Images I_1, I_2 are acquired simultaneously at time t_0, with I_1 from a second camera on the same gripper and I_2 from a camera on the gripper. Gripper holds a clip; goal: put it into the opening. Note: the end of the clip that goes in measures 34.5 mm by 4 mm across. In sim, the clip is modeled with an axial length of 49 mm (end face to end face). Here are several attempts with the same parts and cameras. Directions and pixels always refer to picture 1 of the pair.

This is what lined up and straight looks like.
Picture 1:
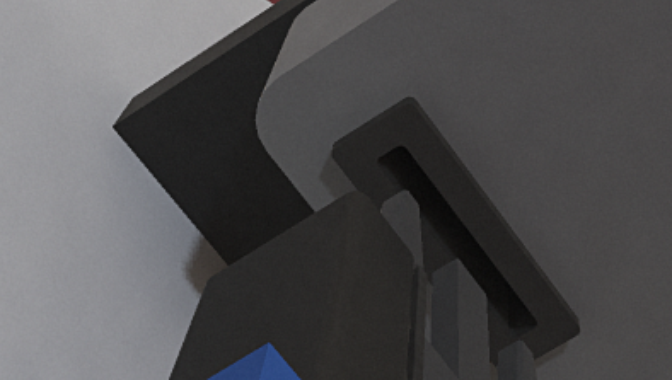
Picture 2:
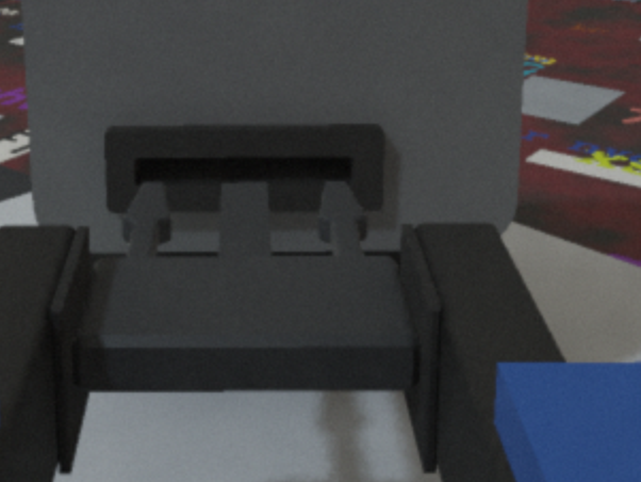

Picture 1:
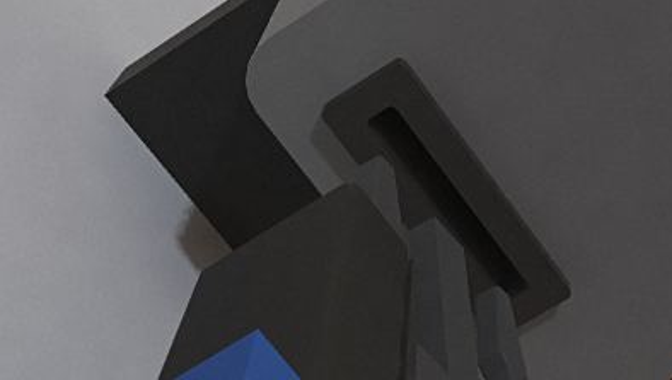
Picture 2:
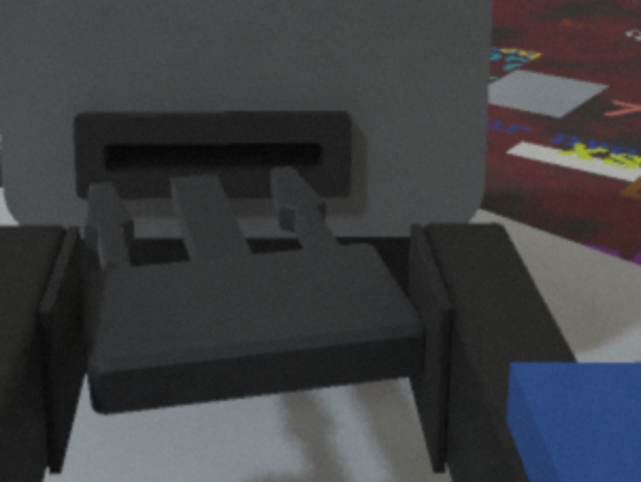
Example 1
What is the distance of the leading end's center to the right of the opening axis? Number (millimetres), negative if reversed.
-2
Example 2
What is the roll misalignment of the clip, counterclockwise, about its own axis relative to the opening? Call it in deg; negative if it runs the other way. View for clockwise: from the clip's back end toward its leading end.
0
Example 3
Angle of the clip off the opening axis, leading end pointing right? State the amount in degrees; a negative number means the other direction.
-4
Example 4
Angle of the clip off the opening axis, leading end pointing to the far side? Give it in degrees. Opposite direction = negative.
-11
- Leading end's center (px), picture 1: (436, 237)
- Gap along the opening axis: 12 mm

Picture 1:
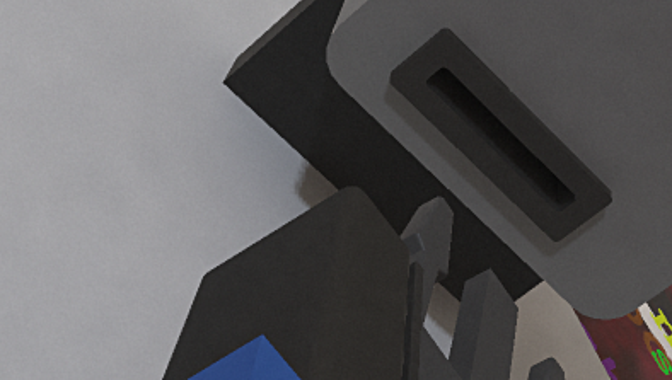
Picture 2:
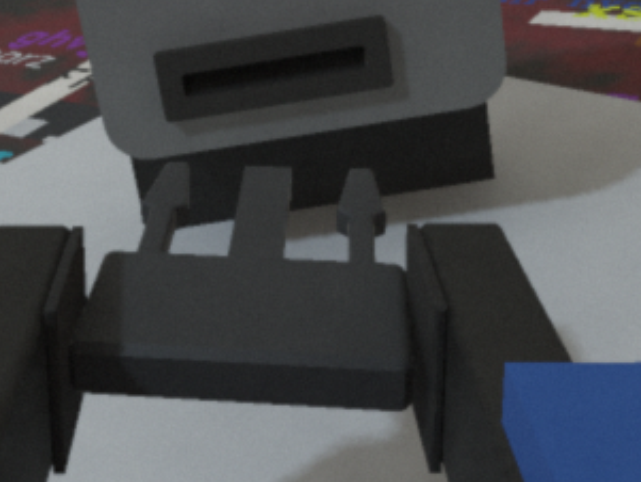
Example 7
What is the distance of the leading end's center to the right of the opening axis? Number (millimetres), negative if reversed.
-1
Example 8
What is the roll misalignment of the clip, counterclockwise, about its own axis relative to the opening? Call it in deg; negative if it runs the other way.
-9
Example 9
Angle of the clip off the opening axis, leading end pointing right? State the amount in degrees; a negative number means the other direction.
4
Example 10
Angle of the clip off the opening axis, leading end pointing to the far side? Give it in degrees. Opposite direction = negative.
5
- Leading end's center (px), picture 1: (492, 292)
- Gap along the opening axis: 47 mm

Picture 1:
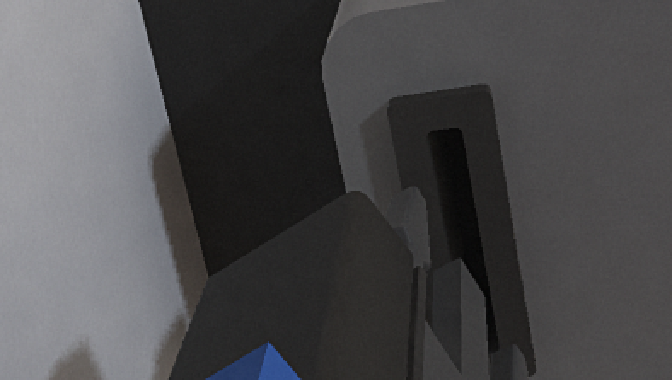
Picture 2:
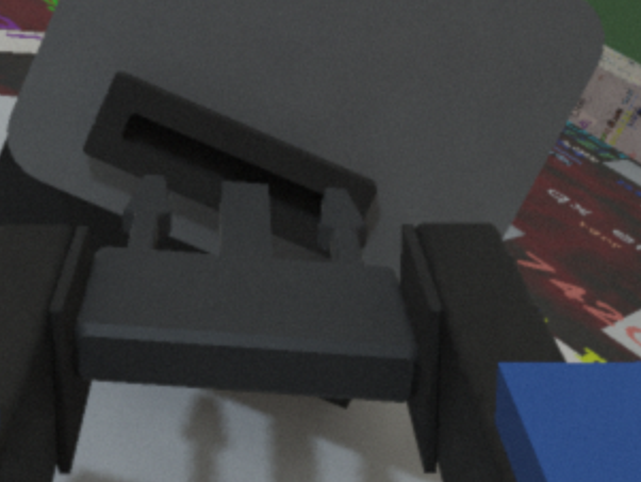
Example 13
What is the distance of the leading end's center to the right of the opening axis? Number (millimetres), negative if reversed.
-1
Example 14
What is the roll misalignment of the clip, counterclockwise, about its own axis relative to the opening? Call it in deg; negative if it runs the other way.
20
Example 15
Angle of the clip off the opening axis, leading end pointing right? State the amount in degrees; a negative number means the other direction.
0
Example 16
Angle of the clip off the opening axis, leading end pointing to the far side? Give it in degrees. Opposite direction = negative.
-1
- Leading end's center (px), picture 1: (459, 281)
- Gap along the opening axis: 4 mm
